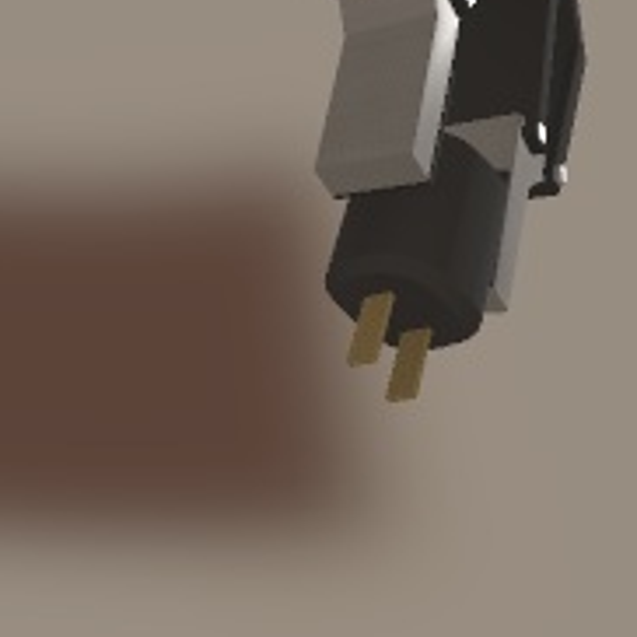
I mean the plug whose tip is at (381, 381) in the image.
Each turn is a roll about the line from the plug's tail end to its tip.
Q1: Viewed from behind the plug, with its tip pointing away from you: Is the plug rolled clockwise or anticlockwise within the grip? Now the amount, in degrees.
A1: clockwise, 13°

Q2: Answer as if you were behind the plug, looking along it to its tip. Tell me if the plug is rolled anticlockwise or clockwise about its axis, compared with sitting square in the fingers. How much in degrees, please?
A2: clockwise, 13°

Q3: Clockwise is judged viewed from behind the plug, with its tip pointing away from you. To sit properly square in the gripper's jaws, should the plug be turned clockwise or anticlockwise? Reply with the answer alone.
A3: anticlockwise
